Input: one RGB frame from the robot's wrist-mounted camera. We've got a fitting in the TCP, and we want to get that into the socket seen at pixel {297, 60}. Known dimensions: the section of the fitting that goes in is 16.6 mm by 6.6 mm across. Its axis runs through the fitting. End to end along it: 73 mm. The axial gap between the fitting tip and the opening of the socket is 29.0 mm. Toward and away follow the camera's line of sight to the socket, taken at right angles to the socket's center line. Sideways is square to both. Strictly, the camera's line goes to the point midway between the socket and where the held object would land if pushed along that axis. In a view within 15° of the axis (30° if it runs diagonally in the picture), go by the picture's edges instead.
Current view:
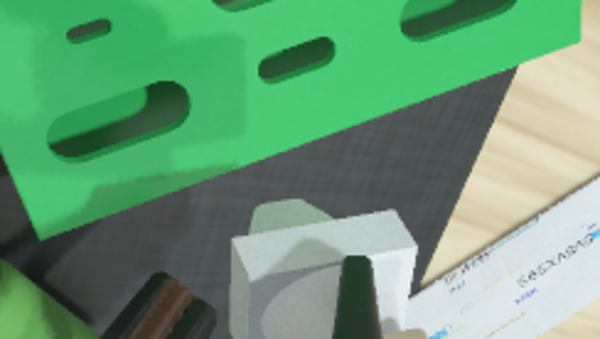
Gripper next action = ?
Tilt the fitting's rear end 4 degrees right and 3 degrees toward the camera, pivoting on its leading end. Roll it 12 degrees counterclockwise, as seen from its rear end. Shift the fitting 19.5 mm right and 3.7 mm toward the camera. Then push it straight in.
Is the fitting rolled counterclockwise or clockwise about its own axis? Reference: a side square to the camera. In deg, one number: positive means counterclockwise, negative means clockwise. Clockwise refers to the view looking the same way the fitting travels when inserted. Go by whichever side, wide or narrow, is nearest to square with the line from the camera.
-24
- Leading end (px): (278,209)
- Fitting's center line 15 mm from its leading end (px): (306,261)
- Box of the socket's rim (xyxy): [257, 36, 335, 84]
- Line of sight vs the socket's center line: 35 degrees
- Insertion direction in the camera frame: [-0.40, -0.61, 0.69]
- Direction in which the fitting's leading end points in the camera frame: [-0.37, -0.67, 0.65]
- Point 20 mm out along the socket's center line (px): (336,109)
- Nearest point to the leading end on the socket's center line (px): (356,133)
